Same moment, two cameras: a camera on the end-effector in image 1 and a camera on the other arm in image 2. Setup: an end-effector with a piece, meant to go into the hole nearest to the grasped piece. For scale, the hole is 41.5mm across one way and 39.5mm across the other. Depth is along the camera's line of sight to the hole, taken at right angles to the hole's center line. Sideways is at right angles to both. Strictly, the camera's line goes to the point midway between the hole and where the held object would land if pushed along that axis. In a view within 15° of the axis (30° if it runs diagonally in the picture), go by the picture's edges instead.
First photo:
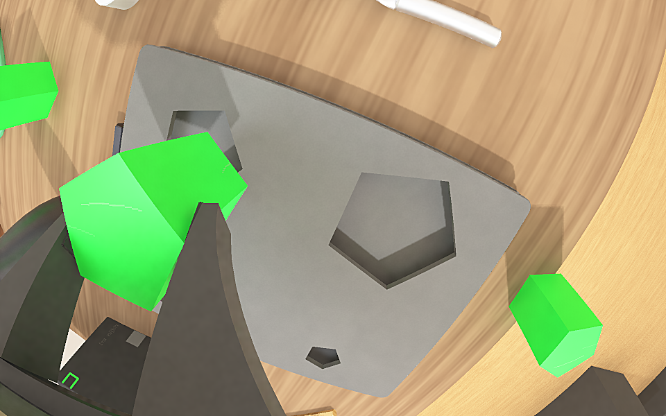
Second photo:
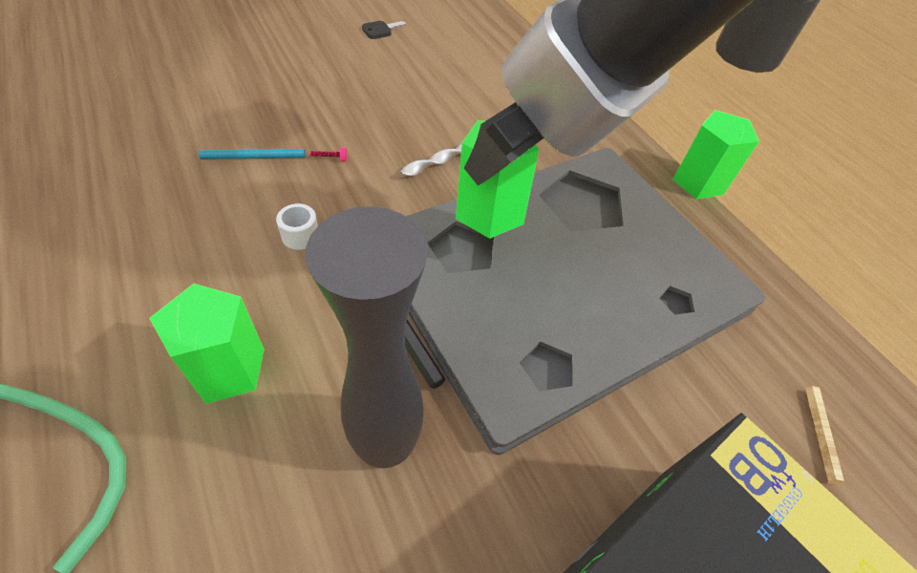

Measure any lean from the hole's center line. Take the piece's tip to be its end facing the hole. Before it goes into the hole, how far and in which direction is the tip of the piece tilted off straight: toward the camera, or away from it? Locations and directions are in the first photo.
6° away from the camera

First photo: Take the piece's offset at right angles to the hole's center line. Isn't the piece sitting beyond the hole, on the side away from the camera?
No

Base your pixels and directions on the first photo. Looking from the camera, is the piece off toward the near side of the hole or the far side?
Near side

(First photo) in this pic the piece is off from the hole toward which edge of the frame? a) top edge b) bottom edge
b

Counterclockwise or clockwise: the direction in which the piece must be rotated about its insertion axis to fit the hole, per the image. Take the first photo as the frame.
clockwise

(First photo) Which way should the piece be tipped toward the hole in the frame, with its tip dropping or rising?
rising

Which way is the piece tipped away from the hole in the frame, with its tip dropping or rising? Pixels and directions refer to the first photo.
dropping
